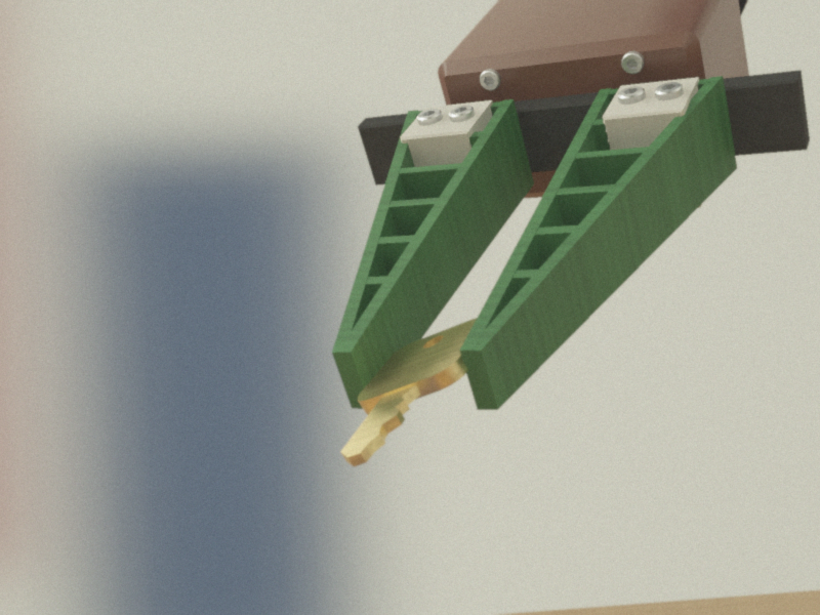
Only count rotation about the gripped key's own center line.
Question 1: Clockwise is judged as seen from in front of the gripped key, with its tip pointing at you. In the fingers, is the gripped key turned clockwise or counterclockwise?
Counterclockwise
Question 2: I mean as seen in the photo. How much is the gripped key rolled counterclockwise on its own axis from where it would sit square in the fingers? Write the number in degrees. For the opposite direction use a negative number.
18
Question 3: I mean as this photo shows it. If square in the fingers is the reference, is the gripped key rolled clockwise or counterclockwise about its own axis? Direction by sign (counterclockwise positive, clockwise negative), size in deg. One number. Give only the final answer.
18
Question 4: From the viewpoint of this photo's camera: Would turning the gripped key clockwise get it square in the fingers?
Yes
